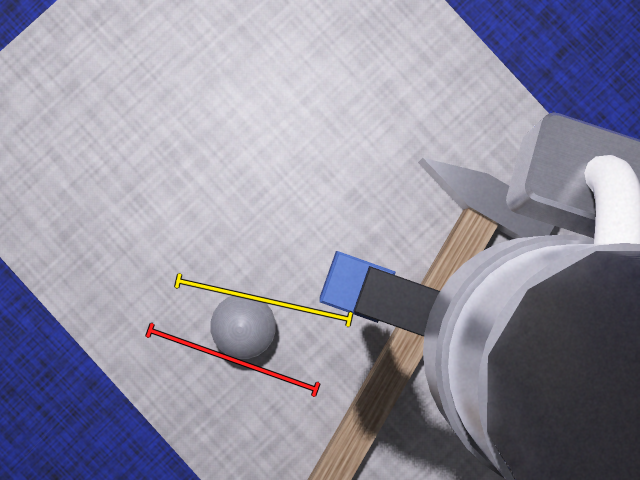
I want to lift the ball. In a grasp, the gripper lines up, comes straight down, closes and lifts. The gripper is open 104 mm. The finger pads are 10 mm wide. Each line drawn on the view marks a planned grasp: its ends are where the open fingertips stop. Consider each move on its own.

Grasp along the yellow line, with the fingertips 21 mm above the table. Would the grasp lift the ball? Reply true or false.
false

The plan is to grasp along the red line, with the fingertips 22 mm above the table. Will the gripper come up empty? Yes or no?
Yes

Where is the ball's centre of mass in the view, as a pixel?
[243, 326]
